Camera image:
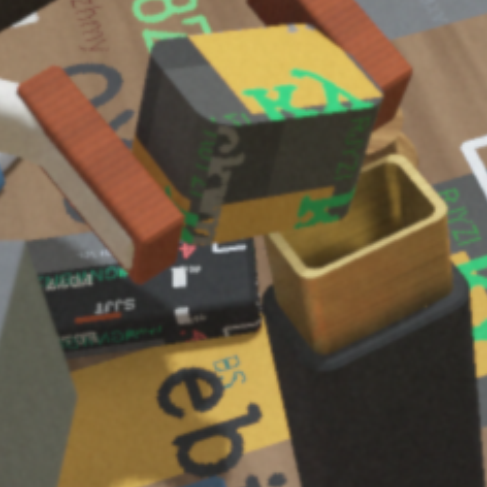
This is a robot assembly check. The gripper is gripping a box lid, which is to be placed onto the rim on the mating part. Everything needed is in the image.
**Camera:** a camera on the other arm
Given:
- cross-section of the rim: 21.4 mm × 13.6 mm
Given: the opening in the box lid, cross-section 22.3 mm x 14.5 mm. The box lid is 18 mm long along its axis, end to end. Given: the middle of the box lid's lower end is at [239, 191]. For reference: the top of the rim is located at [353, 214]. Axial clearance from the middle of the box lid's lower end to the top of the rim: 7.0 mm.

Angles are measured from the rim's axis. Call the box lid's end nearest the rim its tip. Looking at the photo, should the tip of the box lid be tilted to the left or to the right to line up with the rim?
To the right.
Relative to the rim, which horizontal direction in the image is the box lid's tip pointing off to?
Left
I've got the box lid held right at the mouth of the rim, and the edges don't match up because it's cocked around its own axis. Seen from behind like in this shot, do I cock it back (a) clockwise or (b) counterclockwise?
a
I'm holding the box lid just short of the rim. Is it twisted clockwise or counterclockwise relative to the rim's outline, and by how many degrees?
Counterclockwise, 2 degrees.
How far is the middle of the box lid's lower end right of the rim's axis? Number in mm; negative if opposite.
-13.4
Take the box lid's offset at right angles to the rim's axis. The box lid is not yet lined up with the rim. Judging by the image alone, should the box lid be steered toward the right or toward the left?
Toward the right
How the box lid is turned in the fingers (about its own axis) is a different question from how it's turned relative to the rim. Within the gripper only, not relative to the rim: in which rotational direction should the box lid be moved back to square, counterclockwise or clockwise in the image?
Counterclockwise
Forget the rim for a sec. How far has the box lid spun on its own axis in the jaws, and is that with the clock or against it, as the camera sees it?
10 degrees with the clock
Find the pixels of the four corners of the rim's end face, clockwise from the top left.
[254, 216], [399, 150], [452, 212], [304, 282]
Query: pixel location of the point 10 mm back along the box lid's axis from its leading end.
[255, 126]
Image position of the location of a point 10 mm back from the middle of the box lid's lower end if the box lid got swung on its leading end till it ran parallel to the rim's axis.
[226, 132]
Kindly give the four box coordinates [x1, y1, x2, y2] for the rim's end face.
[254, 150, 452, 282]
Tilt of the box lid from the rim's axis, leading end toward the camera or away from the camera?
toward
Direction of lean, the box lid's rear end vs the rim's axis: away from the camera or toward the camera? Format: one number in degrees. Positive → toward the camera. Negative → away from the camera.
-6
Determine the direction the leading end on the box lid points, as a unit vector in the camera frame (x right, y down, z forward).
[-0.31, 0.73, 0.62]
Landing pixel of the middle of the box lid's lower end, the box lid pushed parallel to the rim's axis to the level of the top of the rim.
[248, 230]
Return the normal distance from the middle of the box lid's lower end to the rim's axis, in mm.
13.4 mm
